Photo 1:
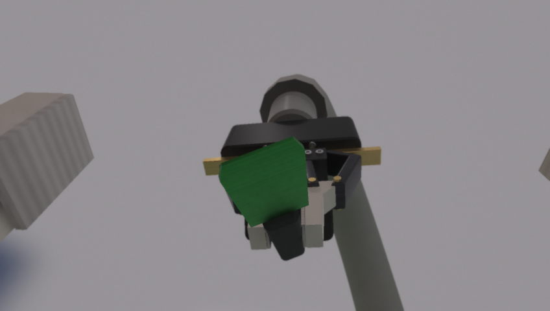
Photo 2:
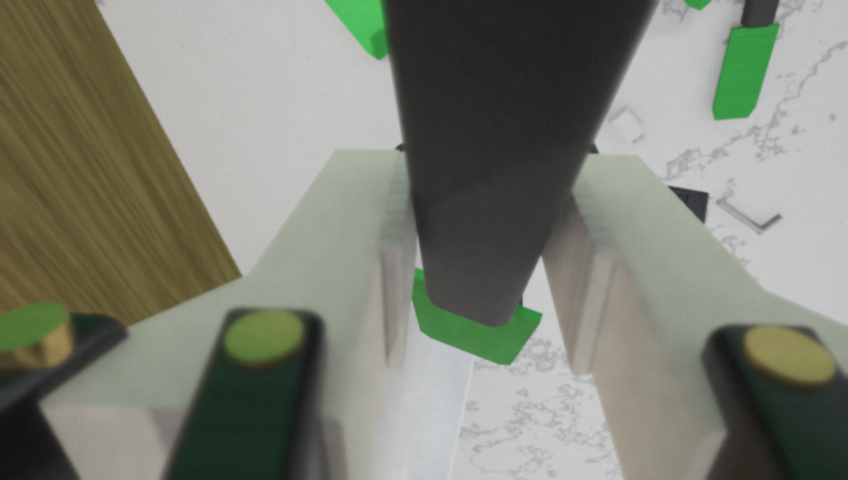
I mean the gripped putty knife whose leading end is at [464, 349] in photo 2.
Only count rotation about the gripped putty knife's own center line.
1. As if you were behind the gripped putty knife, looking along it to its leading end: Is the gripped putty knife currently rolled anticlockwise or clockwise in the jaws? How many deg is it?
19 degrees clockwise
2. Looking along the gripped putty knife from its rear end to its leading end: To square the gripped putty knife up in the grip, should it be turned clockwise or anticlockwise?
anticlockwise
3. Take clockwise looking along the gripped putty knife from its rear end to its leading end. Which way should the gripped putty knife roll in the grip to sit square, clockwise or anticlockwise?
anticlockwise
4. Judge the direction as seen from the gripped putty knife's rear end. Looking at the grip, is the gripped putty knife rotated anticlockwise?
no
